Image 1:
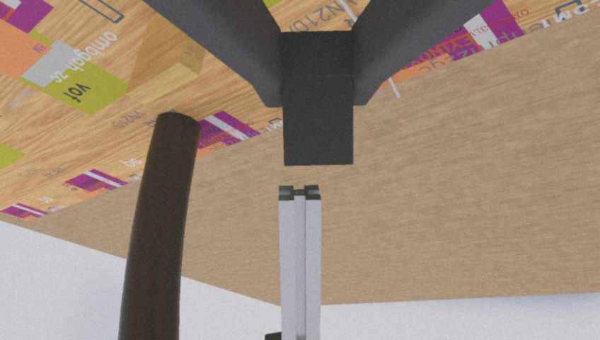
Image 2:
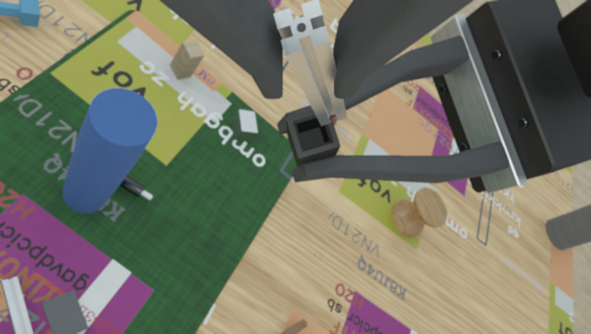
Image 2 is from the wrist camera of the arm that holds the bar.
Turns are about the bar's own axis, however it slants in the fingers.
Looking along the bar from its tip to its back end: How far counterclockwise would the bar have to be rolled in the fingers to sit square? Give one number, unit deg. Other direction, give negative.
15
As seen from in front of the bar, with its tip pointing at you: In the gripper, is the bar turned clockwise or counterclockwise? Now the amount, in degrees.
clockwise, 15 degrees
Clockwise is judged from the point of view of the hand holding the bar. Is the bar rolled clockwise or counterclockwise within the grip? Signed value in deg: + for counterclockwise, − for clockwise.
15
